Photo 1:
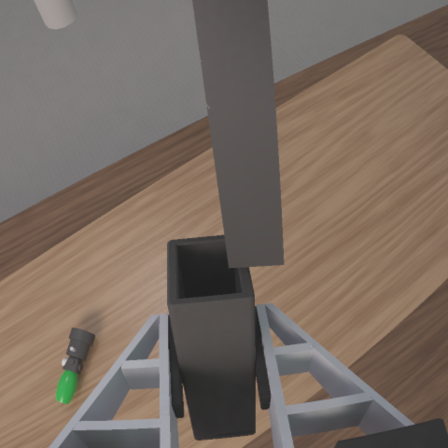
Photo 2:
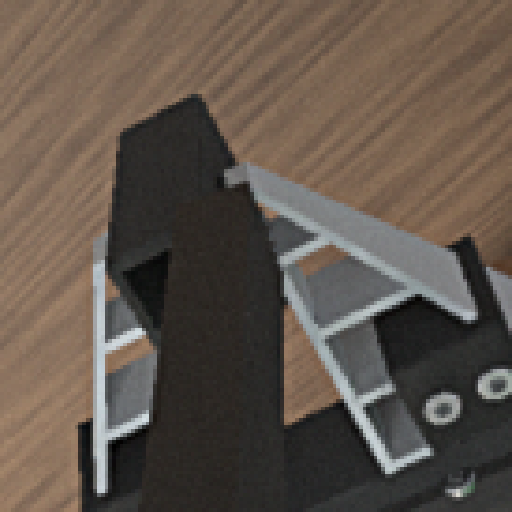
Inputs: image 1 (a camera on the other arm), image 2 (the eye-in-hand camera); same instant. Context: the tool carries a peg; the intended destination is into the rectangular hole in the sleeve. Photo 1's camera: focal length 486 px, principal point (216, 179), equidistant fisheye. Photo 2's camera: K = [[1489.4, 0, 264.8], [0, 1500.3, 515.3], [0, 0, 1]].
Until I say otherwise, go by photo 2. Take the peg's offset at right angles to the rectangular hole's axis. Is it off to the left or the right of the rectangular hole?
right
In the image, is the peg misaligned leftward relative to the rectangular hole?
No
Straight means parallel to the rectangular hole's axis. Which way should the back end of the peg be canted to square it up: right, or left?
It should be canted right.
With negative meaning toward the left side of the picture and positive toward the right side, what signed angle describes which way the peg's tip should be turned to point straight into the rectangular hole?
-3°
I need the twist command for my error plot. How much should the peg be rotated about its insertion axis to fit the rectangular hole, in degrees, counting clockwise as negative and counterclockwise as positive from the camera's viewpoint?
8°
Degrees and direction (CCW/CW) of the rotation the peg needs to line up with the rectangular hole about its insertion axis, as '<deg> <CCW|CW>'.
8 CCW
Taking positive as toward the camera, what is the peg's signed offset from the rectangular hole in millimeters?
+8 mm
